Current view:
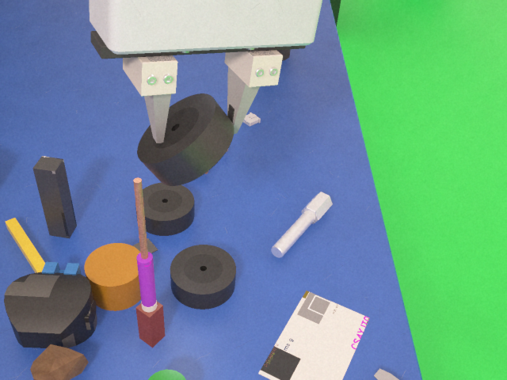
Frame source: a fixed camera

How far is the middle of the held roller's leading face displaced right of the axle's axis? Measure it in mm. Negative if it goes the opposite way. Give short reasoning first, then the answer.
Leading end at (195,151), axle at (137,180)
Gap along the axis ≈ 14.5 mm
Pushed straight on, it lands at (195,171)
Its miss has a component of 58.8 px right
Scale that way ≈ 1.78 px/mm
Offset = 58.8 / 1.78 = 33.0 mm
Answer: 33.0
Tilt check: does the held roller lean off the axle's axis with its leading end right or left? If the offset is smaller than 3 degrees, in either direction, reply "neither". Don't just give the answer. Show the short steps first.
Leading end at (195,151)
10 mm back along its center line: (185,138)
If it were straight, that would be at (195,136)
The difference has a component of 10.4 px left
At about 1.83 px/mm, that's 10.4 / 1.83 = 5.7 mm
Its rear end leans asin(5.7 / 10) = 35° that way, so its leading end points right
Answer: Right
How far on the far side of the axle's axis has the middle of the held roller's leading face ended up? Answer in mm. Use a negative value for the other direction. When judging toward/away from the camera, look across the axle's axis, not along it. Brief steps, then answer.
Leading end at (195,151), axle at (137,180)
Gap along the axis ≈ 14.5 mm
Pushed straight on, it lands at (195,171)
Its miss has a component of 6.6 px away from the camera
Scale that way ≈ 1.11 px/mm
Offset = 6.6 / 1.11 = 5.9 mm
Answer: 5.9
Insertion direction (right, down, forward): [-0.07, 0.75, 0.65]
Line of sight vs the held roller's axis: 61 degrees
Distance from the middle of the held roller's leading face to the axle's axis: 33.5 mm
